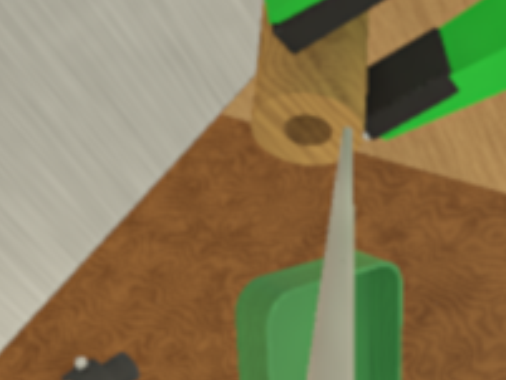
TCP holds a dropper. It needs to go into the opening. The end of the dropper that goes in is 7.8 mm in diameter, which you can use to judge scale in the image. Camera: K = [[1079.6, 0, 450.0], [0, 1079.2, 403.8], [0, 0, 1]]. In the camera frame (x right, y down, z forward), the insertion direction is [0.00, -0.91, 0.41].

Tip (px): (347, 130)
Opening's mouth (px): (307, 130)
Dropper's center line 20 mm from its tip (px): (340, 237)
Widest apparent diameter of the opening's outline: 50 px
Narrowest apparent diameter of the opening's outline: 31 px
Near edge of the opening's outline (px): (308, 114)
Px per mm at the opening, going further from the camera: 3.8
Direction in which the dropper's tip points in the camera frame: [0.02, -0.93, 0.37]
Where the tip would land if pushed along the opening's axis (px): (348, 108)
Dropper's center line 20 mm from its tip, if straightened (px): (342, 234)

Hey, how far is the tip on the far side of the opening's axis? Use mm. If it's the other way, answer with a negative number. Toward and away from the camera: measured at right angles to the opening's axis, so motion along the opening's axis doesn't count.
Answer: -6.7

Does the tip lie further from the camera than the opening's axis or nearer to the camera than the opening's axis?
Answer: Nearer

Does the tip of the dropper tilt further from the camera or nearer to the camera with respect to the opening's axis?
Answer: Nearer

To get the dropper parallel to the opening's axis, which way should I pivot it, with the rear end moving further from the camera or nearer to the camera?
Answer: Nearer

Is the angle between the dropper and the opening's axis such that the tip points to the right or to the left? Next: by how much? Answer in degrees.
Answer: 1 degree right
